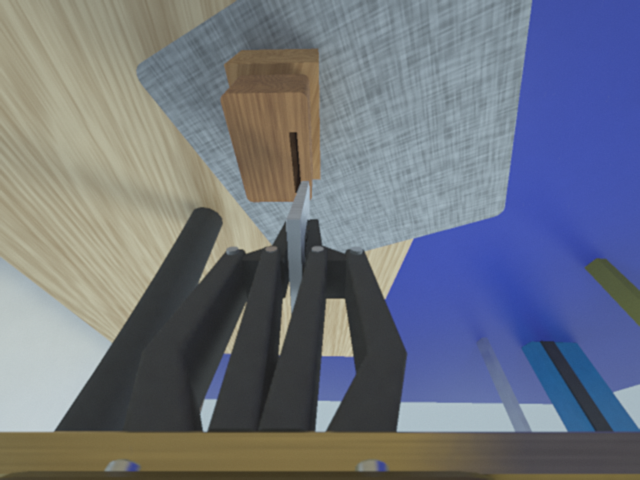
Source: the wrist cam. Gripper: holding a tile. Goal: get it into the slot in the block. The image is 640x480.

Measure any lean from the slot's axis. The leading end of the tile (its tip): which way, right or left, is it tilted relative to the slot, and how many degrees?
Right, 2.7°
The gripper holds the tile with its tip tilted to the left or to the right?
The tip is tilted to the right.
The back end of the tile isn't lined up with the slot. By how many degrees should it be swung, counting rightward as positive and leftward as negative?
+2.7°
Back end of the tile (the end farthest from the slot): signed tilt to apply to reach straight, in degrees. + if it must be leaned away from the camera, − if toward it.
23.5°
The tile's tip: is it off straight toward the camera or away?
Away, by 23.5°.
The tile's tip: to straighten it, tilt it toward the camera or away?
Toward, by 23.5°.
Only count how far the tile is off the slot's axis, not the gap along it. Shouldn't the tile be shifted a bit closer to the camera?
Yes
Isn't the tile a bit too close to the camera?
No
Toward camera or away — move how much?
25.4 mm toward the camera.
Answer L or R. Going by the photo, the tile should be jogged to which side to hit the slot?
L
